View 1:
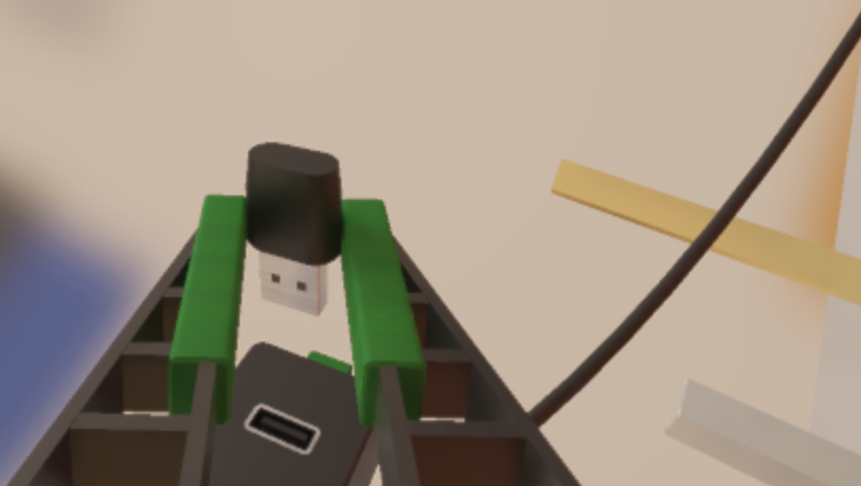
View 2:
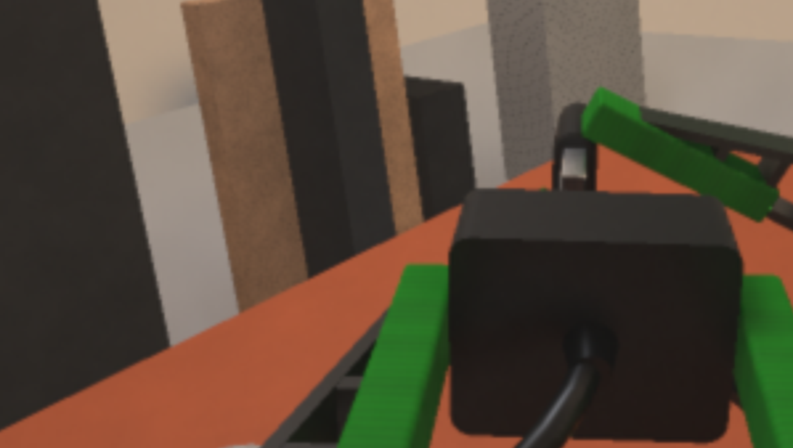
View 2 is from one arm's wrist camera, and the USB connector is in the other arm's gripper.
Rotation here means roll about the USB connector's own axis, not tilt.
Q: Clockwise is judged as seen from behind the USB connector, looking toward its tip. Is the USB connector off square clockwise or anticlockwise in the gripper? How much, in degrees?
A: clockwise, 25.8 degrees
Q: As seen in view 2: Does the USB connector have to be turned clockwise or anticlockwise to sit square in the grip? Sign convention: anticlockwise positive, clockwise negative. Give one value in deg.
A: -25.8
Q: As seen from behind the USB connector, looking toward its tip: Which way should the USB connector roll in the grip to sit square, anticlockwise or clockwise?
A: anticlockwise
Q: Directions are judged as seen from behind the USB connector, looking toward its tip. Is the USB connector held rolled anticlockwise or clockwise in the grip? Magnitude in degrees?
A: clockwise, 25.8 degrees
